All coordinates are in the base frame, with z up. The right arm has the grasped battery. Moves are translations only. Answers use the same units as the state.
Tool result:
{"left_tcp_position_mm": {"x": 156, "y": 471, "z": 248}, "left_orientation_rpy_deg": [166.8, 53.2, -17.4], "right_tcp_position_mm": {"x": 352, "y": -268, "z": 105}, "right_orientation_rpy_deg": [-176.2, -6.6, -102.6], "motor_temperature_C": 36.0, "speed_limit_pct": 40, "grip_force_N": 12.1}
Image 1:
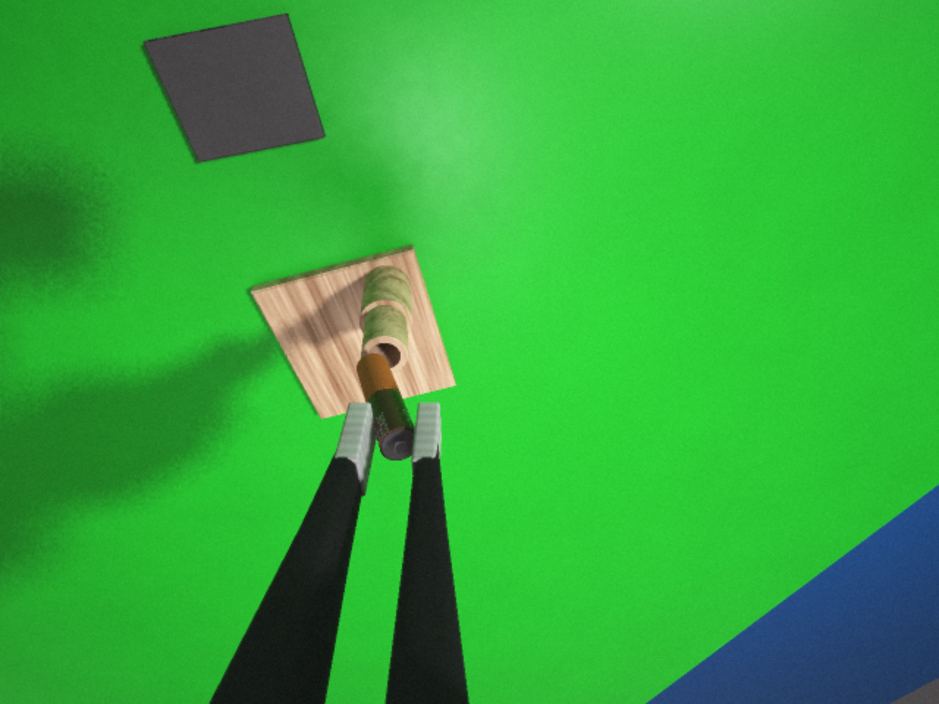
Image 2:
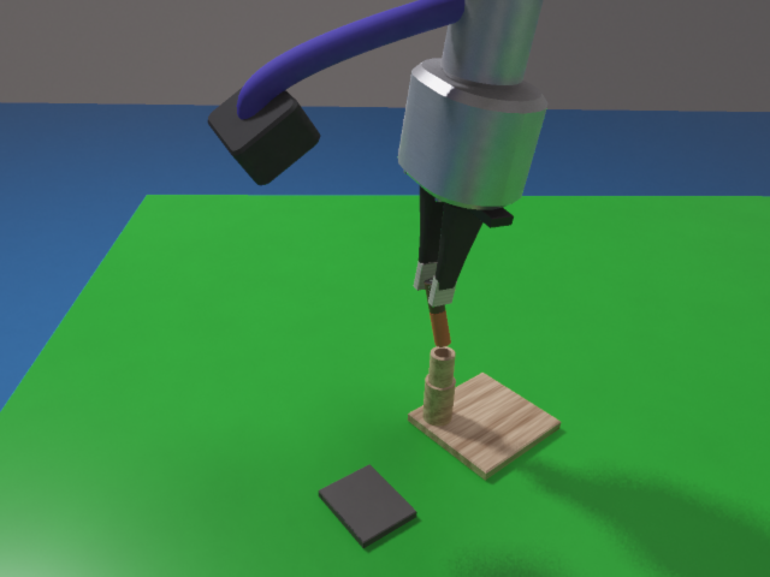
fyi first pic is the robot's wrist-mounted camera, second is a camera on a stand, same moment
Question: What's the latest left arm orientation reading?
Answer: [166.8, 53.2, -17.4]
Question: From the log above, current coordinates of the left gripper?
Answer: {"x": 156, "y": 471, "z": 248}
